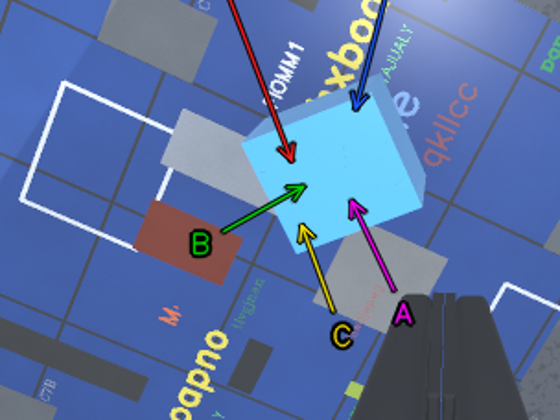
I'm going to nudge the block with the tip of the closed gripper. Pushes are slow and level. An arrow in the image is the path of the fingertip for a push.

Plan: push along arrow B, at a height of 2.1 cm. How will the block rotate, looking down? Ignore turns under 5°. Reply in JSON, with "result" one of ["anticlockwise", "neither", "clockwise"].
{"result": "neither"}

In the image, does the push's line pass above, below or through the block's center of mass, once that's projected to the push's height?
Through it

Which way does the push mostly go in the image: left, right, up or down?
right

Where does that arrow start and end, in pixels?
From (223, 231) to (303, 186)
